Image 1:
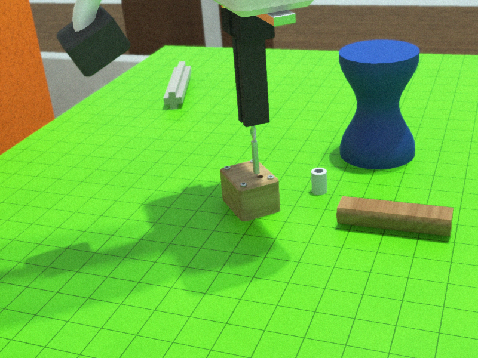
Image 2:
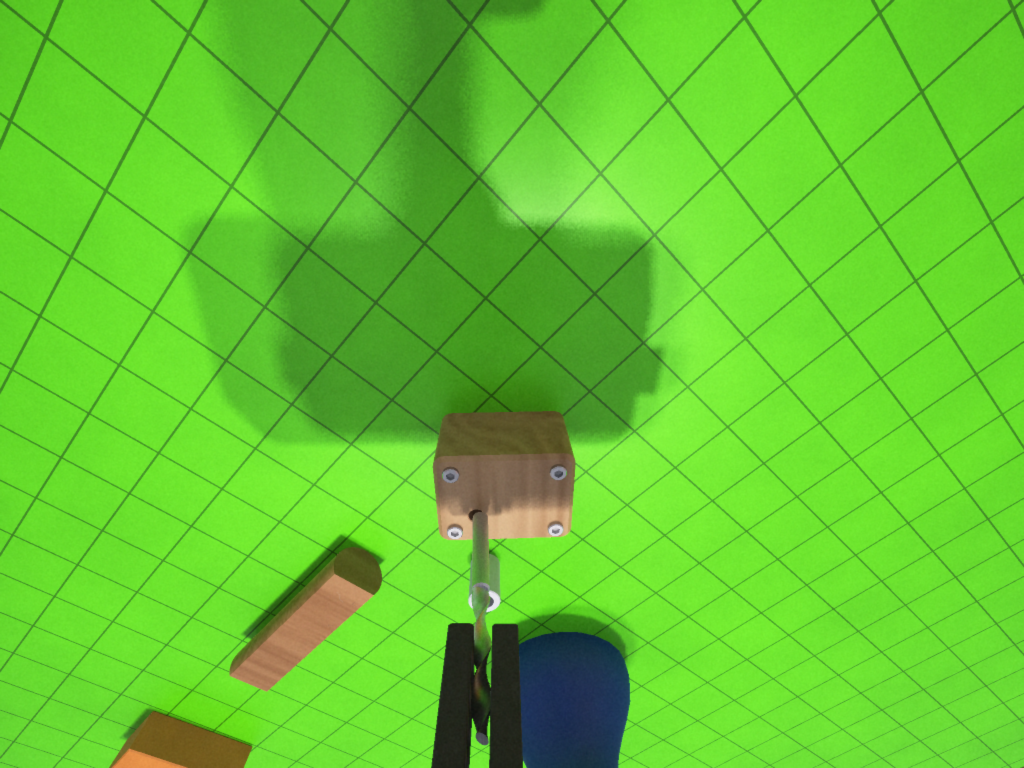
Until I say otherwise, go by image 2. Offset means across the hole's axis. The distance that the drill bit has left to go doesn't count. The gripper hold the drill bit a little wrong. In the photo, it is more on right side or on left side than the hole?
Right side
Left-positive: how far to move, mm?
1.3 mm
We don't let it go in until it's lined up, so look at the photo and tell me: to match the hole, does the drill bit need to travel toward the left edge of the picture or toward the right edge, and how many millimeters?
Toward the left edge, 1.3 mm
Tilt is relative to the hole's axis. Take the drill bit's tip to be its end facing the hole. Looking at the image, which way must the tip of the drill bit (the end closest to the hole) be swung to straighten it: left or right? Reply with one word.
right
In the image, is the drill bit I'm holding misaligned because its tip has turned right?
No
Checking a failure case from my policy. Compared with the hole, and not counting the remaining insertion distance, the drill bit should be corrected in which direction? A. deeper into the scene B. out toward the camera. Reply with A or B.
A
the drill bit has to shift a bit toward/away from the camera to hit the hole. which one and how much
away, 2.1 mm
